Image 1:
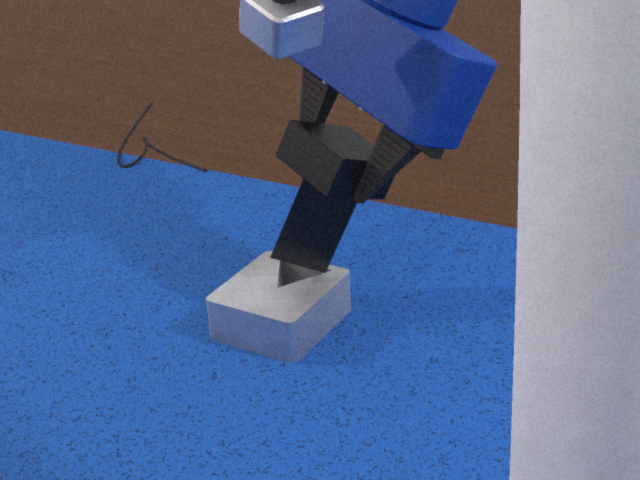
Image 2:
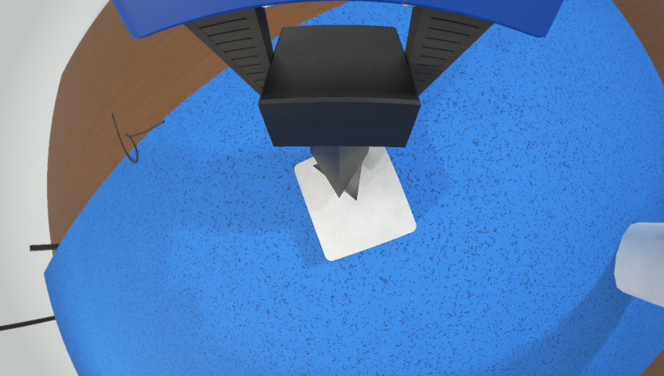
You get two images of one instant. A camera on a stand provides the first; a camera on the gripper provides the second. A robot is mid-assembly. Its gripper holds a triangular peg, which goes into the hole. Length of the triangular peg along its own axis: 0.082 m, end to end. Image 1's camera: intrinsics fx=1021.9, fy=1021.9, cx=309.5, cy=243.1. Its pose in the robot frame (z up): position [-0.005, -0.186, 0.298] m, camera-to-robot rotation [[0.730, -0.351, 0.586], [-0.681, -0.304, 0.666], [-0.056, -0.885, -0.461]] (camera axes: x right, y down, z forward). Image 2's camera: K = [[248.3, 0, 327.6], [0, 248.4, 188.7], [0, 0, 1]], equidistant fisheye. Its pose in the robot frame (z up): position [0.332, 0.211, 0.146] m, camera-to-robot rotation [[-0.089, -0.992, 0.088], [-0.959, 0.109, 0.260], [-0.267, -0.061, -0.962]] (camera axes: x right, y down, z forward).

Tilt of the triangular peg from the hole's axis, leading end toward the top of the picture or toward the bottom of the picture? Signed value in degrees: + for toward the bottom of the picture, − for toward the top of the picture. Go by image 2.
+21.8
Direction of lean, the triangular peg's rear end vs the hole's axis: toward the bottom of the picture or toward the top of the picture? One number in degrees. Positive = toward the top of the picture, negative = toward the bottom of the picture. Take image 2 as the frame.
+21.8
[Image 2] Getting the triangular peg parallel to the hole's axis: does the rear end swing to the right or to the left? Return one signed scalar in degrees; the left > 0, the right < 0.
+12.2
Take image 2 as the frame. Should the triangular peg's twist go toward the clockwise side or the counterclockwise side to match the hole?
counterclockwise
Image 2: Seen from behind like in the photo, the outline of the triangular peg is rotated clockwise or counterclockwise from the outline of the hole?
clockwise
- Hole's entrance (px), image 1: (296, 271)
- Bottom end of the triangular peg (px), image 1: (295, 257)
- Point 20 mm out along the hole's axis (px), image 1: (294, 243)
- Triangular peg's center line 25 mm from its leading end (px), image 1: (310, 223)
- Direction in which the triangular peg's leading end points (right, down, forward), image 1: [-0.37, 0.85, 0.38]
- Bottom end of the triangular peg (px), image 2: (339, 166)
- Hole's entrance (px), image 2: (344, 169)
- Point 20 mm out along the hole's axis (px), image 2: (337, 164)
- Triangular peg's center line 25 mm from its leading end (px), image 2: (339, 142)
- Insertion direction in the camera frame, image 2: [0.27, 0.06, 0.96]
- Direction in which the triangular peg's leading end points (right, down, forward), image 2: [0.04, 0.43, 0.90]
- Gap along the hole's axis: 9.6 mm
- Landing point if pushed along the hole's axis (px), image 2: (342, 168)
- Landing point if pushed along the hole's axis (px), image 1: (296, 270)
